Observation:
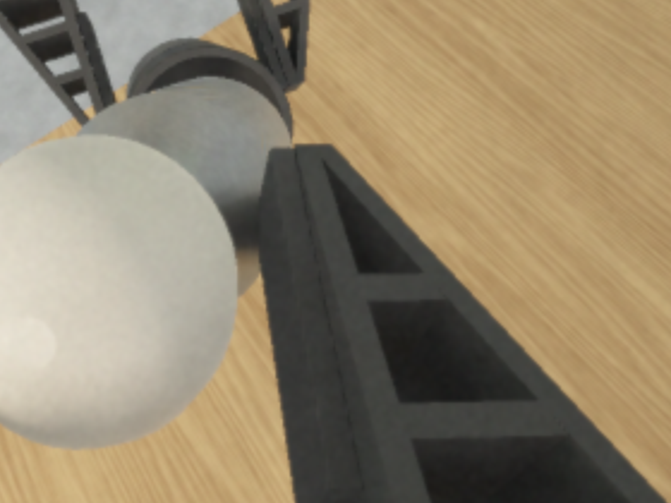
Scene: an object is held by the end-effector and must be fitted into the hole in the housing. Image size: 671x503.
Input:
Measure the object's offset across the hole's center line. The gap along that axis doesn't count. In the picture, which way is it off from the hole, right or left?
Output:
left
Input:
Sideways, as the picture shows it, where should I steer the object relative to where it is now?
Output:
Further right
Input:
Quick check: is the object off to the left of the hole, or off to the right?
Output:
It's off to the left.
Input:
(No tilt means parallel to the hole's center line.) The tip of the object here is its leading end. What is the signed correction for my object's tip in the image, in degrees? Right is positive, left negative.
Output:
-15.2°
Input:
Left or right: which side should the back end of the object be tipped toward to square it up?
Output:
Right
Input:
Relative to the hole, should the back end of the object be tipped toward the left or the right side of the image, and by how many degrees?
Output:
Toward the right side, 15.2 degrees
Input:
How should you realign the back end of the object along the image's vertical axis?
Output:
Tilt it down
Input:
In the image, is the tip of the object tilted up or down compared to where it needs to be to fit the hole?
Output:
down
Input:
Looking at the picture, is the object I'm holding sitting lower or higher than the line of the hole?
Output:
higher
